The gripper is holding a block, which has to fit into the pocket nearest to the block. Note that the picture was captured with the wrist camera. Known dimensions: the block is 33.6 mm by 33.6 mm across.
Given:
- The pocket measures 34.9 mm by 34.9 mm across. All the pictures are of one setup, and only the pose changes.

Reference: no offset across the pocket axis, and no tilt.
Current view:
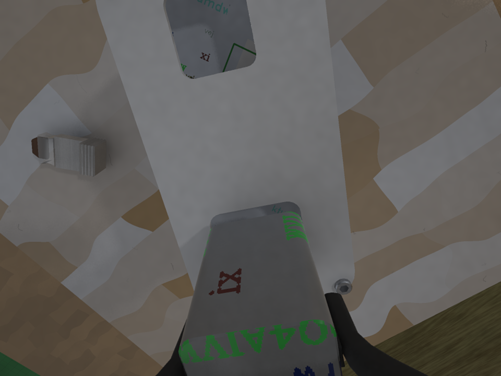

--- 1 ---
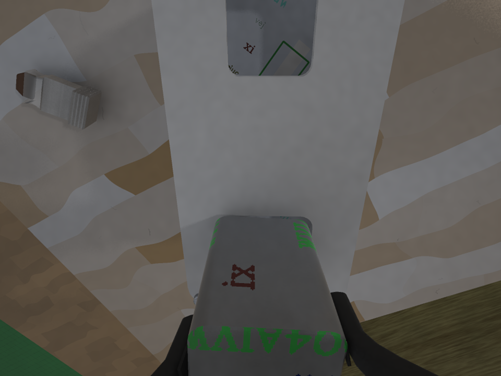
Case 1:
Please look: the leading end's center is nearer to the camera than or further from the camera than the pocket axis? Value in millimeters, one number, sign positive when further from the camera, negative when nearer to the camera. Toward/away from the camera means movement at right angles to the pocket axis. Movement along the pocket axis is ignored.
-2
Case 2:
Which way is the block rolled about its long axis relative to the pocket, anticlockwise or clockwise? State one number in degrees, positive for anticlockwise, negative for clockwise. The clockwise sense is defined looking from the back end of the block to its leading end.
-3
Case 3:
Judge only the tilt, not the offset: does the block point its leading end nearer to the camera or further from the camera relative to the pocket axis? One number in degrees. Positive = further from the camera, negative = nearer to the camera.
+6
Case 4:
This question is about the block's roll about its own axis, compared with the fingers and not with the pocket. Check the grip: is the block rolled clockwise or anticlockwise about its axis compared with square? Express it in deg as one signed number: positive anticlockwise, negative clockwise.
-15
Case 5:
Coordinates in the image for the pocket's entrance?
(264, 253)

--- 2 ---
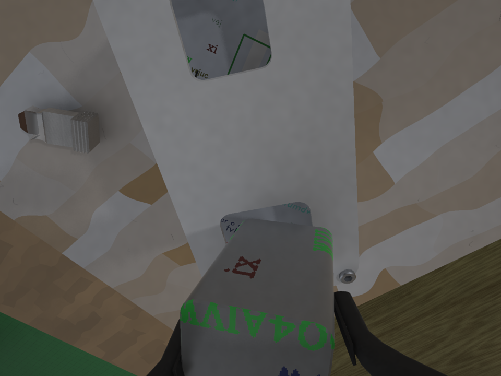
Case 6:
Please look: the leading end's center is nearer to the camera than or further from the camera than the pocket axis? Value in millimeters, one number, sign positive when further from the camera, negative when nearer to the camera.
+2
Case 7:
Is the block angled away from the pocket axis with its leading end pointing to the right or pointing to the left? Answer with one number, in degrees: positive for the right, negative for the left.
+13
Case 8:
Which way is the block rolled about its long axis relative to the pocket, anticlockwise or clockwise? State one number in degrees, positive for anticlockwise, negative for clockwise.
-12
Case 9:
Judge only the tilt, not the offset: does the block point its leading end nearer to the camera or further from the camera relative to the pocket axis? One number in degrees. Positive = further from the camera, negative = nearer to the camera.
+17
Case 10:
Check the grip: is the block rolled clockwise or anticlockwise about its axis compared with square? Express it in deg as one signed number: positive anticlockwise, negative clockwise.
-14
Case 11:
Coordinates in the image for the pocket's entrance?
(270, 243)

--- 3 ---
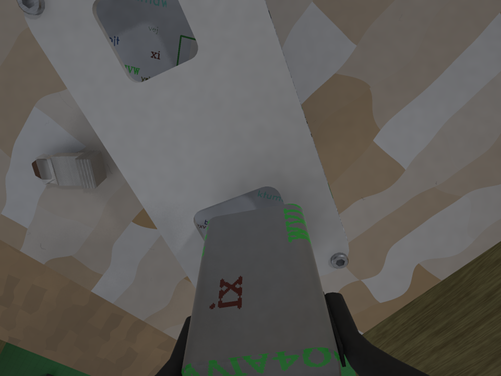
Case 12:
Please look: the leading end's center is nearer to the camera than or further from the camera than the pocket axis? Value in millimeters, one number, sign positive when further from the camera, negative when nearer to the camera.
-1
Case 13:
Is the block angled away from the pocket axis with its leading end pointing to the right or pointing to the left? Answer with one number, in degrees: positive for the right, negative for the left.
0
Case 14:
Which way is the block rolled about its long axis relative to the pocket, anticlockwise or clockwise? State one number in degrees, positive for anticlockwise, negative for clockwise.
-11
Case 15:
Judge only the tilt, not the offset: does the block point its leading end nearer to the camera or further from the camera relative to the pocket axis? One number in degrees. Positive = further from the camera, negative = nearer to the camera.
-7
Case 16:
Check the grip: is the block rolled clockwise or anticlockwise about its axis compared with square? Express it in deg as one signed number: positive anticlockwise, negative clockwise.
0
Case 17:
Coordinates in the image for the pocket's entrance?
(249, 235)

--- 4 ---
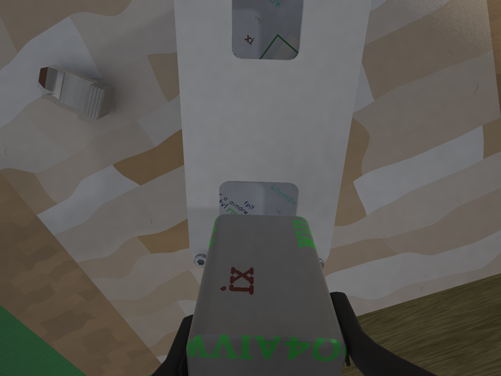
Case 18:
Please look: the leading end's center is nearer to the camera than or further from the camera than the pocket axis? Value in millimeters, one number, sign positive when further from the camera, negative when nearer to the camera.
0
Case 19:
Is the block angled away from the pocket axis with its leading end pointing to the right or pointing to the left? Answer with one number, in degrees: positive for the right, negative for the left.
0
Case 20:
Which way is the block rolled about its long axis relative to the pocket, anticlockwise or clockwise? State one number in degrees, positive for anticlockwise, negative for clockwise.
0
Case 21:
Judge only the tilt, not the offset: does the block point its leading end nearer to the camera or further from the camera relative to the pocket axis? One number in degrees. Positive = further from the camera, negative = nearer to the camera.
0
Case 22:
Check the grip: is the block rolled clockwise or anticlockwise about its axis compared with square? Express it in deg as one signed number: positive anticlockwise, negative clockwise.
-14
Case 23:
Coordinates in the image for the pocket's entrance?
(257, 217)

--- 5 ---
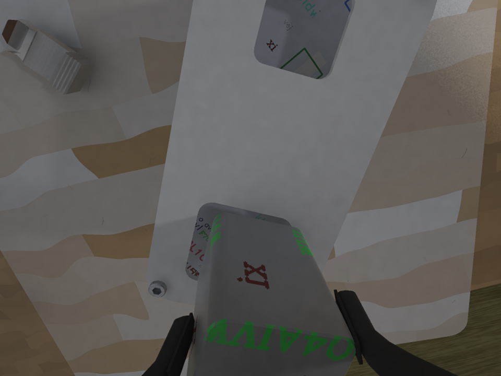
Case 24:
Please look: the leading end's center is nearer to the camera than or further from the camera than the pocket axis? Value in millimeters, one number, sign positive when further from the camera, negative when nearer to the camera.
+2
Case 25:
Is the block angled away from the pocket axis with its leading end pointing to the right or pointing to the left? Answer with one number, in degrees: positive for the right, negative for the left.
-3
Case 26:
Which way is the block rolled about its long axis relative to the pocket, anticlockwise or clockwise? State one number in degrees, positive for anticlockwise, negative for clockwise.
-1
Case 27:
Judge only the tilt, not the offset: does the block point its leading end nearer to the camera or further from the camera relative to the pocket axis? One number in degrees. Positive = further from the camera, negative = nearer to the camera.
+2
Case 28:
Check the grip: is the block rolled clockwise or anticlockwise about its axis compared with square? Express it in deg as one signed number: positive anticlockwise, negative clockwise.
-28
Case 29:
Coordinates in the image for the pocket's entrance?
(237, 250)

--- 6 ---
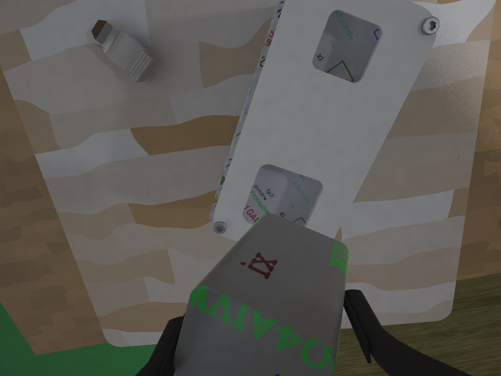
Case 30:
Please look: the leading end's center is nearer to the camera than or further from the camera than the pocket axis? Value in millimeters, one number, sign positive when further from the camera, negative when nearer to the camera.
+2
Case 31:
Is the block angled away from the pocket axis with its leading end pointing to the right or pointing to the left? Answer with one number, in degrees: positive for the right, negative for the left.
+17
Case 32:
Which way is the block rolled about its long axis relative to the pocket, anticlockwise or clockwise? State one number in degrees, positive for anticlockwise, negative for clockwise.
+4
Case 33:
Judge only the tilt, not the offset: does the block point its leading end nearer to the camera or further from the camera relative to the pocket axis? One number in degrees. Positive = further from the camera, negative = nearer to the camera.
+10
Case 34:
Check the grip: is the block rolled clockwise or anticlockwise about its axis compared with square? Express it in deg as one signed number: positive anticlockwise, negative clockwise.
-29
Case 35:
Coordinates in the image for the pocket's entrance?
(281, 202)

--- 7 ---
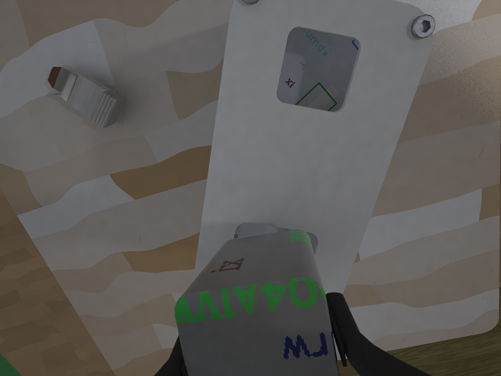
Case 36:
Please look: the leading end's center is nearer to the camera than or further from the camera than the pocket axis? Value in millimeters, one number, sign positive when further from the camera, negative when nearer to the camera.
-4
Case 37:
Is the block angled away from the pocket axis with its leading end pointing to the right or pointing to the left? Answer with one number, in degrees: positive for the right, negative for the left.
+5
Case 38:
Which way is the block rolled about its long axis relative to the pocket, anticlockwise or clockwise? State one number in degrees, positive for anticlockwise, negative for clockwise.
+22
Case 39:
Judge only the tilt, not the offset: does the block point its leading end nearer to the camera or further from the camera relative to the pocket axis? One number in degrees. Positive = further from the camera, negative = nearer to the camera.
+18
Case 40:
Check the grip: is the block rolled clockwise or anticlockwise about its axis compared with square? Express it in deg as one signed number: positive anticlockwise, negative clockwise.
0
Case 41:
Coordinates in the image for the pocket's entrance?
(270, 262)
